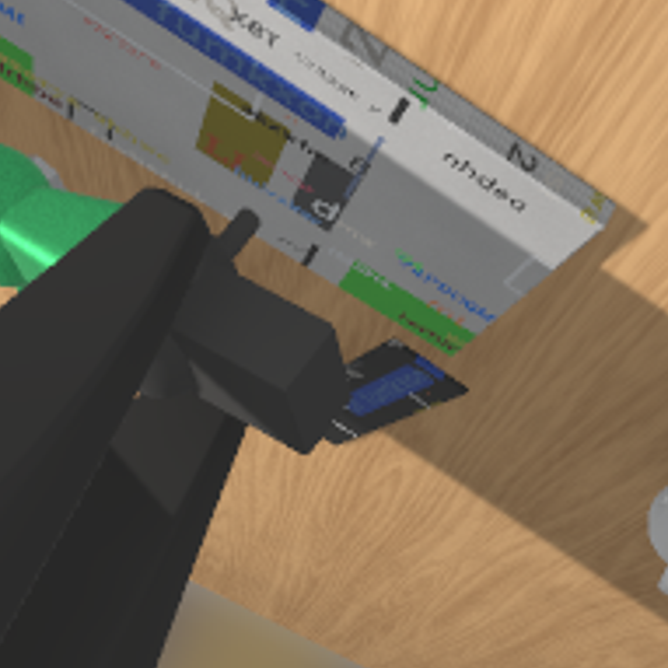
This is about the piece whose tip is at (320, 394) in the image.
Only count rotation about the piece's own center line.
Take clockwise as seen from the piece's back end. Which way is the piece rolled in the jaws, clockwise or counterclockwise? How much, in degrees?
Counterclockwise, 7 degrees
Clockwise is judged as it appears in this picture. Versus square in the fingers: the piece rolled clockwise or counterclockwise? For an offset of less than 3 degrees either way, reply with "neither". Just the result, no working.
Clockwise
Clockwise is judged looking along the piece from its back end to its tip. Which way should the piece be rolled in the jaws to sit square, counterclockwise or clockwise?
Clockwise
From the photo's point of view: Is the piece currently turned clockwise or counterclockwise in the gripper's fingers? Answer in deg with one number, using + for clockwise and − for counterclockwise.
7
